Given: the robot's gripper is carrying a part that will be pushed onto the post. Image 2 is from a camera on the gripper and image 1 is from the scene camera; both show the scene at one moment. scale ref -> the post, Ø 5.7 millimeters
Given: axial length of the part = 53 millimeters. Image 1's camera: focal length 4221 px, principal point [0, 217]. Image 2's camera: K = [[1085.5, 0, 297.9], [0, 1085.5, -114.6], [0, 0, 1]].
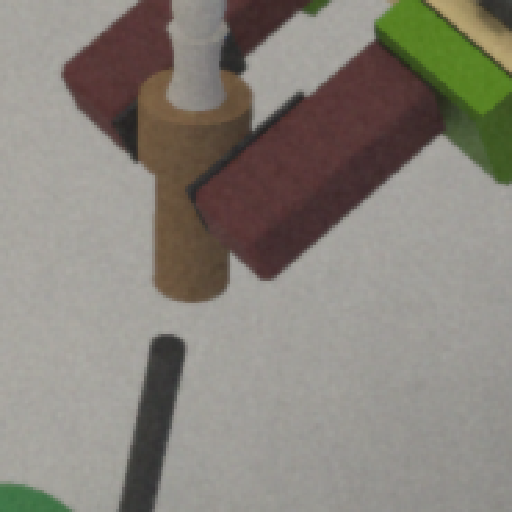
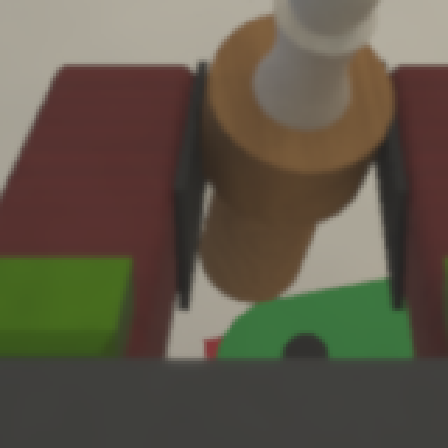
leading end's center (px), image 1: [191, 282]
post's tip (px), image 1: [168, 346]
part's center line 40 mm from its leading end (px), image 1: [197, 49]
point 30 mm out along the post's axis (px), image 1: [196, 208]
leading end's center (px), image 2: [250, 253]
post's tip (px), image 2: [305, 356]
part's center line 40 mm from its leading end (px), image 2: [317, 35]
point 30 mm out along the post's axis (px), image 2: [287, 229]
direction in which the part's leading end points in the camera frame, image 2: [-0.17, 0.69, 0.71]
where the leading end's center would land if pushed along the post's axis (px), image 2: [266, 333]
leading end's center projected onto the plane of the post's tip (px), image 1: [172, 373]
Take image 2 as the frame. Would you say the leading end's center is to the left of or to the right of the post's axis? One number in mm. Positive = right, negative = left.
-4.1
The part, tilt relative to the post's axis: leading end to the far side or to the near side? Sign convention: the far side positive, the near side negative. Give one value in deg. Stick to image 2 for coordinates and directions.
4
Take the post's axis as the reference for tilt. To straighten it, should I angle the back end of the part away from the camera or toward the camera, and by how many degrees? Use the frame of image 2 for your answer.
Away from the camera, 4 degrees
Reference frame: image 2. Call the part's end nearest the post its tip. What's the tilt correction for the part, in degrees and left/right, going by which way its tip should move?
13° right
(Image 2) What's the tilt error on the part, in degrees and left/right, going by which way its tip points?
13° left
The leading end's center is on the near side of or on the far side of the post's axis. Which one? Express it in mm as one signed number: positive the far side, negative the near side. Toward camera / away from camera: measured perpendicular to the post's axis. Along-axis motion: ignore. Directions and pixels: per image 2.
3.6
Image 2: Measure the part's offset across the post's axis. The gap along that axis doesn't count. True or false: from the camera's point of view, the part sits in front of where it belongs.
False
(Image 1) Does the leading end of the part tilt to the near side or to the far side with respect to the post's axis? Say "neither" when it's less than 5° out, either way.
near side
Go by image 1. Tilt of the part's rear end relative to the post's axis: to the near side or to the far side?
far side
